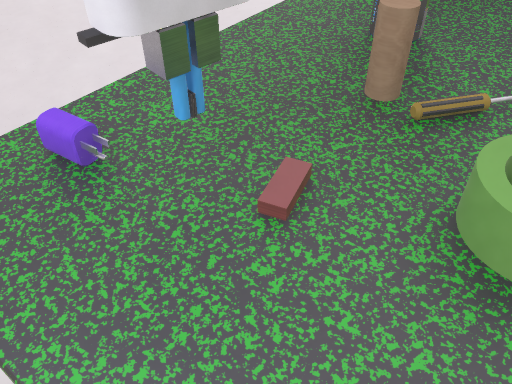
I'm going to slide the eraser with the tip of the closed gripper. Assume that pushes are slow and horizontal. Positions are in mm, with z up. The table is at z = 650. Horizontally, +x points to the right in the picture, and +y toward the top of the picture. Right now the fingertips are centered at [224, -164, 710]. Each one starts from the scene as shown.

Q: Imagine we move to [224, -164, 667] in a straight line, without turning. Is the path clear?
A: Yes

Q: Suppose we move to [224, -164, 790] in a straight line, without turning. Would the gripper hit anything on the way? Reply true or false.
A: false

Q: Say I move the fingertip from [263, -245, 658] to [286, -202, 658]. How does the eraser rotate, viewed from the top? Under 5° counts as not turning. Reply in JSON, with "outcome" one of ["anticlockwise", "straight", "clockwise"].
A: {"outcome": "straight"}

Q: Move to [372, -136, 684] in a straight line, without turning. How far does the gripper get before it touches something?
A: All the way

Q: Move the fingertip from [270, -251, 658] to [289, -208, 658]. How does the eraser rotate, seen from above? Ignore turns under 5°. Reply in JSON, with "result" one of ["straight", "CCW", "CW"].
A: {"result": "straight"}

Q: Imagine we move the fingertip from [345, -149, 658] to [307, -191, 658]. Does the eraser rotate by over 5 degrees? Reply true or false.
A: false

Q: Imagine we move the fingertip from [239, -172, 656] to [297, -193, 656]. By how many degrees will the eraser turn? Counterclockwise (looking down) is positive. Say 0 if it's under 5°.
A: 31

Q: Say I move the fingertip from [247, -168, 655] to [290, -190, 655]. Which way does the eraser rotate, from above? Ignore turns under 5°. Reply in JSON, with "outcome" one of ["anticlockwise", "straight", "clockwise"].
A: {"outcome": "anticlockwise"}
